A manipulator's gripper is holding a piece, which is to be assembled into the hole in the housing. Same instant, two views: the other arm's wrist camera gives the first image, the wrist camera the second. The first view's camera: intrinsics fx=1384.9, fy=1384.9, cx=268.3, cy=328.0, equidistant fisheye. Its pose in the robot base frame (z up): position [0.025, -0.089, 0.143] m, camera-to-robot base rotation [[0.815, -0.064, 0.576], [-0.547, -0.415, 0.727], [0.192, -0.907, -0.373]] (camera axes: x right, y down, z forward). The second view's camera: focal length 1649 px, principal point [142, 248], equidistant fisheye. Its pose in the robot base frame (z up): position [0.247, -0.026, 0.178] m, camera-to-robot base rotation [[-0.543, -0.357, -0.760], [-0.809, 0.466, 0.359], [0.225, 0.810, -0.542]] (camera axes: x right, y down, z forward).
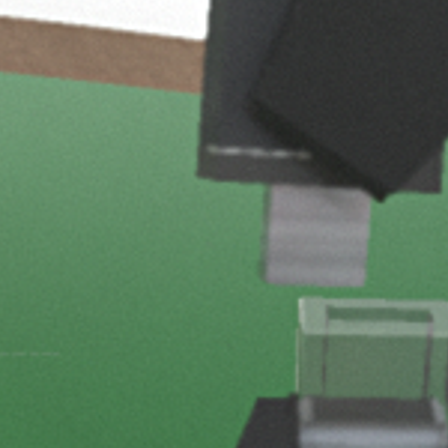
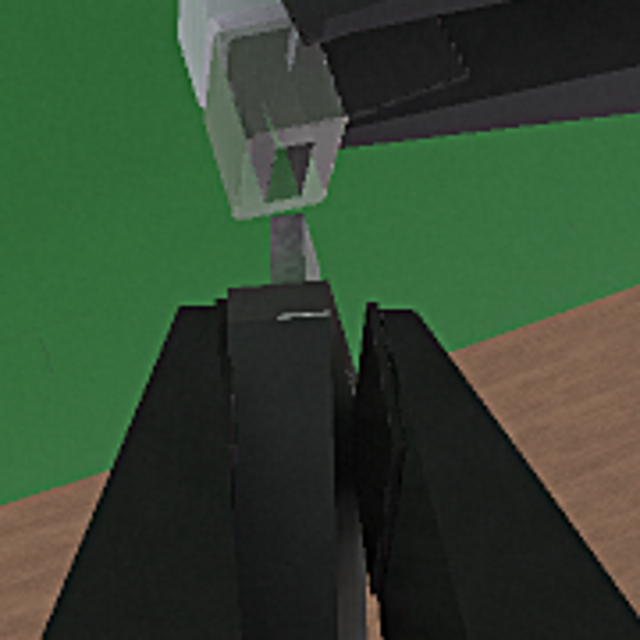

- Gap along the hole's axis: 3.6 mm
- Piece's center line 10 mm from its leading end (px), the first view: [317, 192]
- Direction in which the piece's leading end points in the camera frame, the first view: [-0.07, 0.99, 0.14]
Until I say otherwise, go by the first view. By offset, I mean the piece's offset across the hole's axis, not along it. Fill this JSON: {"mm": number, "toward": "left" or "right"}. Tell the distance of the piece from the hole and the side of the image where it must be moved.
{"mm": 7.7, "toward": "right"}
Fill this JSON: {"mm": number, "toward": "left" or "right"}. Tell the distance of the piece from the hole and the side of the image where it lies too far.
{"mm": 7.7, "toward": "left"}
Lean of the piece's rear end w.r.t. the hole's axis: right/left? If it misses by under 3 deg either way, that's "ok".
ok
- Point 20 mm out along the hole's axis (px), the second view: [350, 364]
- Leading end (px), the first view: [311, 284]
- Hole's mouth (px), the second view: [289, 173]
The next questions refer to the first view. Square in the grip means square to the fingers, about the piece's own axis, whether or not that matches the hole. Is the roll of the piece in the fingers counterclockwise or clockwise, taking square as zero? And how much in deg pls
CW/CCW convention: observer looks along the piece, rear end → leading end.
14.3 deg counterclockwise
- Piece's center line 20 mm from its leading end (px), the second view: [299, 429]
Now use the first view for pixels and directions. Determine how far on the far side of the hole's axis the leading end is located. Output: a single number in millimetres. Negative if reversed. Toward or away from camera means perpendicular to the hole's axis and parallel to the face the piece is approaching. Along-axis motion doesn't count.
-1.1
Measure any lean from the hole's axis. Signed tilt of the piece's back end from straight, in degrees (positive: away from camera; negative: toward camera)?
+15.5°
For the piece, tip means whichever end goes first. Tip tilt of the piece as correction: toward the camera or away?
As correction, the tip should be tilted 15.5° away from the camera.
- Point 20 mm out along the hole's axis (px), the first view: [390, 139]
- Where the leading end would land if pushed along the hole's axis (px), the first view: [309, 314]
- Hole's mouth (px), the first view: [379, 314]
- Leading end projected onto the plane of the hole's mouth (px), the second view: [285, 207]
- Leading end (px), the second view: [295, 239]
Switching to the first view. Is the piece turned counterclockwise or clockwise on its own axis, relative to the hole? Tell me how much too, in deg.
14.3 deg counterclockwise
